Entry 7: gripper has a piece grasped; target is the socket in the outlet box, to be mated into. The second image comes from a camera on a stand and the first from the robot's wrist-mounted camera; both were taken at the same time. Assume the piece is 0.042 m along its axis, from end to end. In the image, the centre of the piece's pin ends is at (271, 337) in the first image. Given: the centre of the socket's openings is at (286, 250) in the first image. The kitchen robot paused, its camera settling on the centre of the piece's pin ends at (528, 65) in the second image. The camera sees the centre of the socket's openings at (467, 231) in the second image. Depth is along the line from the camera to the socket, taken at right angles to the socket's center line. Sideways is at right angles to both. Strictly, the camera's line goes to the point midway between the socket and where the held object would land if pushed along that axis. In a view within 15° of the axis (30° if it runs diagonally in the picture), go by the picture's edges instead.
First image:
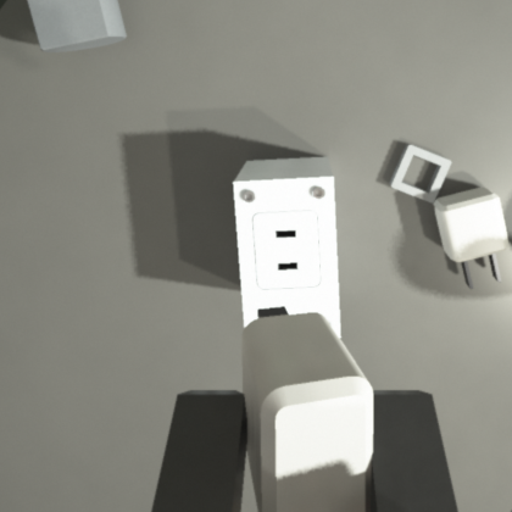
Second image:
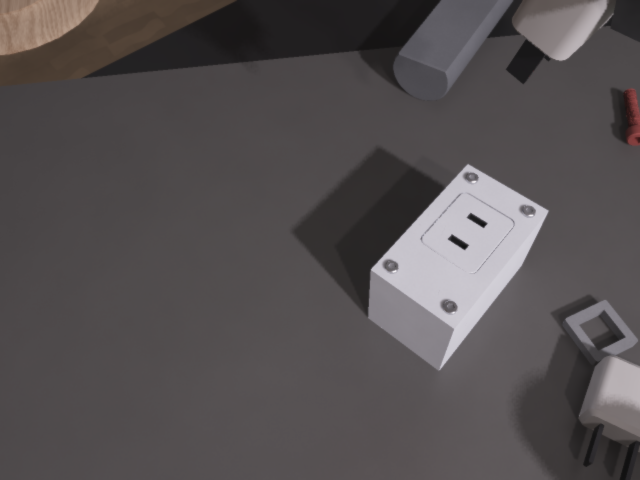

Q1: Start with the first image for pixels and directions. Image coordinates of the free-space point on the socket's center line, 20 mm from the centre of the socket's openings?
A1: (284, 271)
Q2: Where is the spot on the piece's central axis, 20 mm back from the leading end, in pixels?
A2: (289, 387)
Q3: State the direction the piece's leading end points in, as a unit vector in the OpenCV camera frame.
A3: [-0.24, -0.10, 0.97]
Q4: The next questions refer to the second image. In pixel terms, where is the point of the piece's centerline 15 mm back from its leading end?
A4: (556, 25)
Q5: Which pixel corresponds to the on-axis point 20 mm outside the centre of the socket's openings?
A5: (477, 200)
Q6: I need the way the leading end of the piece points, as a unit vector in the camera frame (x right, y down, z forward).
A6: [-0.16, 0.40, 0.90]
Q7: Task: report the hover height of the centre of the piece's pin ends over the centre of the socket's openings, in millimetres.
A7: 75.3 mm
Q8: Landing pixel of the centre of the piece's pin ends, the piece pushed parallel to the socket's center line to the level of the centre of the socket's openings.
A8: (478, 217)
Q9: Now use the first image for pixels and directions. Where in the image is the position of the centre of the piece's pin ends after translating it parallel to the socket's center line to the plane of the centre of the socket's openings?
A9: (284, 229)
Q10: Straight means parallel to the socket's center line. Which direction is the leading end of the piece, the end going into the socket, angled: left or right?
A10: left
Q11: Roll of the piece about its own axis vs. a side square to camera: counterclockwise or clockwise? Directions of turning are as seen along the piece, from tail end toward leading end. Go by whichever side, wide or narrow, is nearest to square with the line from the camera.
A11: clockwise
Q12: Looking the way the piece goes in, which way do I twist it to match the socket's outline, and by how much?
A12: Counterclockwise, 3°
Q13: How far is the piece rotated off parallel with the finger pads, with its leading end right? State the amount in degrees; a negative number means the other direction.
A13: -14
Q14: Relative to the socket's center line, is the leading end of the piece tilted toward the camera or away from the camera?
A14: away
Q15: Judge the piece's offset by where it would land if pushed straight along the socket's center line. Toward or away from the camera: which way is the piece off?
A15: Toward the camera
